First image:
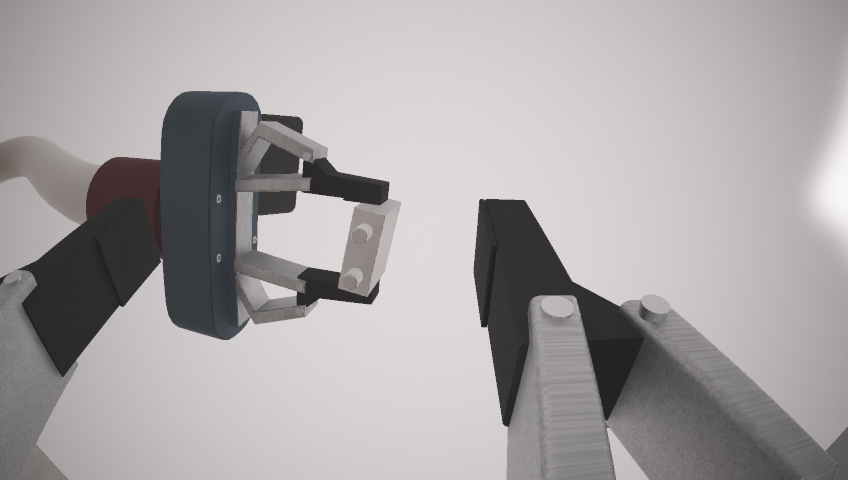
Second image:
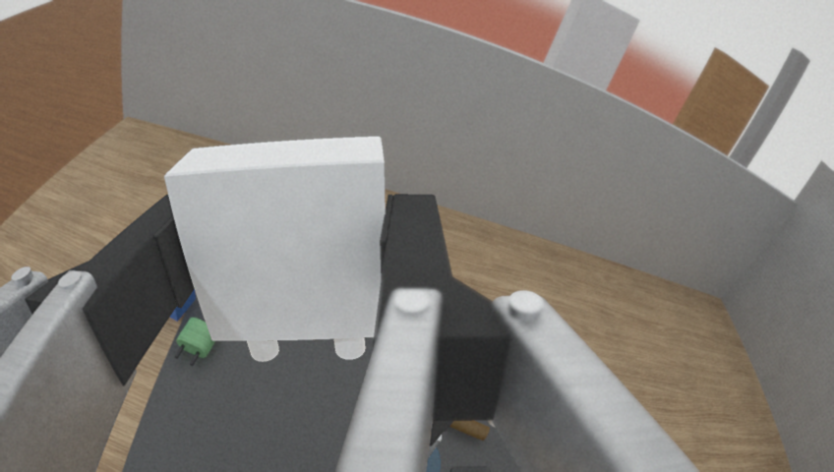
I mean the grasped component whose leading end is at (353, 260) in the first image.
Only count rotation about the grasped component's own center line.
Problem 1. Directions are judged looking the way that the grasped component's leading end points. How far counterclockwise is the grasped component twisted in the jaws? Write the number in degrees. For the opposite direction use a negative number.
7.3
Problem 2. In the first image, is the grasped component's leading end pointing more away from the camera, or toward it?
toward
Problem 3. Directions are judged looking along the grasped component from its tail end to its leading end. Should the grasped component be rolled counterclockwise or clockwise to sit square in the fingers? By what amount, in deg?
7.3 degrees clockwise
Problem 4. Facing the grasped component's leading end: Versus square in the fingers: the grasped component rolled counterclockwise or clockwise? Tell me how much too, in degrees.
7.3 degrees clockwise
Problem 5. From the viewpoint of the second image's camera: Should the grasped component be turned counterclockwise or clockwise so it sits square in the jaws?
clockwise
